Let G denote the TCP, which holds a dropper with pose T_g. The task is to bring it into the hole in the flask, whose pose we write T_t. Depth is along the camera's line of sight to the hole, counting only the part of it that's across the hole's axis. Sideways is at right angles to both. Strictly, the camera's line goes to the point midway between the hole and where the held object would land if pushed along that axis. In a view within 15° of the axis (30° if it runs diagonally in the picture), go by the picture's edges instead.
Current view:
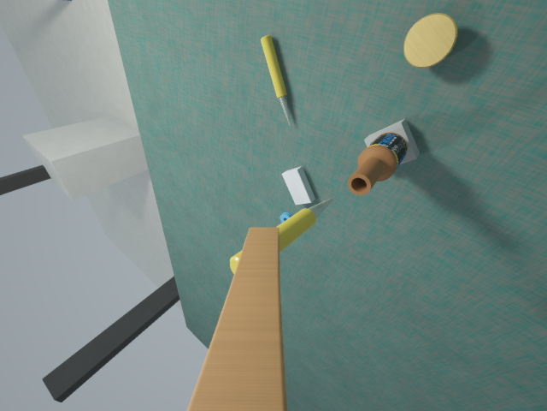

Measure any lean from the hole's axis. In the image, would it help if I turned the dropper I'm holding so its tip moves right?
No

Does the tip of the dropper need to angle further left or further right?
Further left

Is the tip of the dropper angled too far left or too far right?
Too far right

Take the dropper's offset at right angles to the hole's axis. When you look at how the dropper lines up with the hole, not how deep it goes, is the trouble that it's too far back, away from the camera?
Yes

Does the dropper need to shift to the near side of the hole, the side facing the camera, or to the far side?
near

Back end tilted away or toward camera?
toward

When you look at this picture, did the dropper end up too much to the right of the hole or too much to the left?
left

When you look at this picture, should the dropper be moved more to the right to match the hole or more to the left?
right

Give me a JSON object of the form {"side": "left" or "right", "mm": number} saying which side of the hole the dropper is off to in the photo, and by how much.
{"side": "left", "mm": 8}
